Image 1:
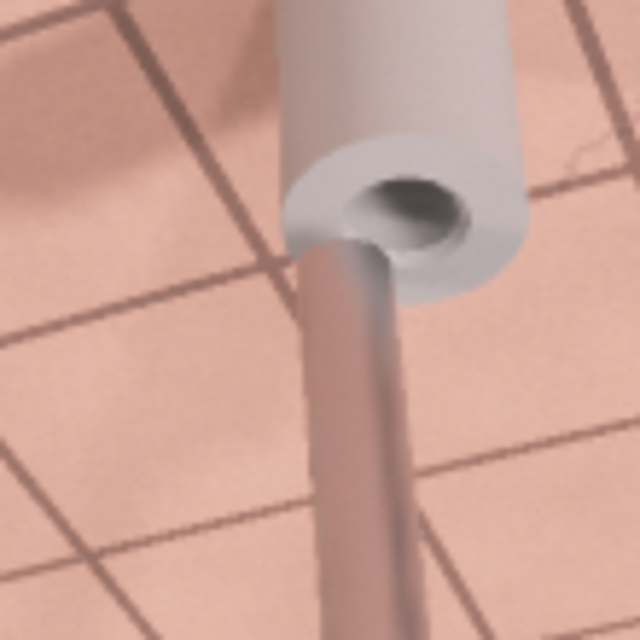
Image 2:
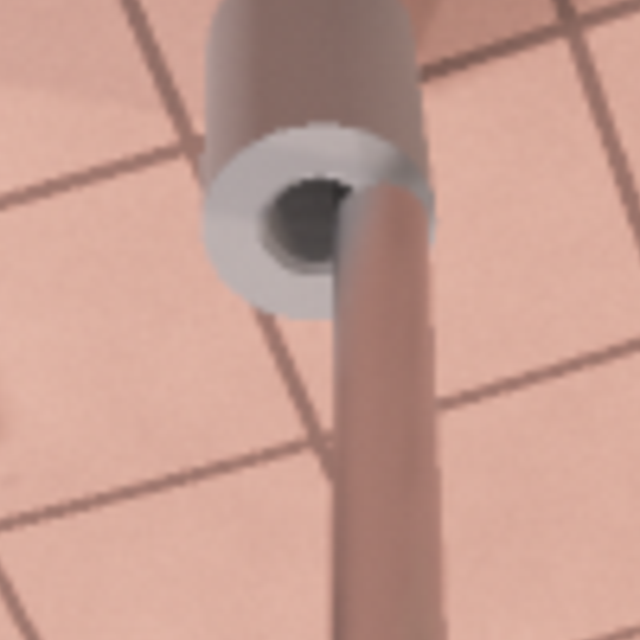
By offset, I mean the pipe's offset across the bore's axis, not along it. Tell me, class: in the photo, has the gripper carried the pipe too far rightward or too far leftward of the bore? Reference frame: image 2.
It has carried it too far rightward.
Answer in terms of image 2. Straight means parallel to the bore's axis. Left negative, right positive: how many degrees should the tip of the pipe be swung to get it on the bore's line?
-2.1°
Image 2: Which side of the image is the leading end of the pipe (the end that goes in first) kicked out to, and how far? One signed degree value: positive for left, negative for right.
-2.1°
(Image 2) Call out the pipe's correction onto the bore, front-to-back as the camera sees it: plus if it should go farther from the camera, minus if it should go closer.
+1.5 mm
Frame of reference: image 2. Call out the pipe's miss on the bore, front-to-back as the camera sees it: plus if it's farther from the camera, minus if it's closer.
-1.5 mm
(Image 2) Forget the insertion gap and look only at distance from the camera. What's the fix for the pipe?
Move it away from the camera.
